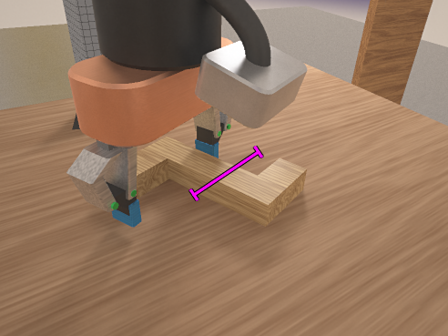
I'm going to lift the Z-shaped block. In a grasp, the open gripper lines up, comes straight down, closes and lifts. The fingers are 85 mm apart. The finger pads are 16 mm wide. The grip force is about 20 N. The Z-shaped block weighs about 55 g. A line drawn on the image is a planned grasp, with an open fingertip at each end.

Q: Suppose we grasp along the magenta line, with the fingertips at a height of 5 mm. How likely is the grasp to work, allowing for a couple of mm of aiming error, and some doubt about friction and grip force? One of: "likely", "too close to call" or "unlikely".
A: likely
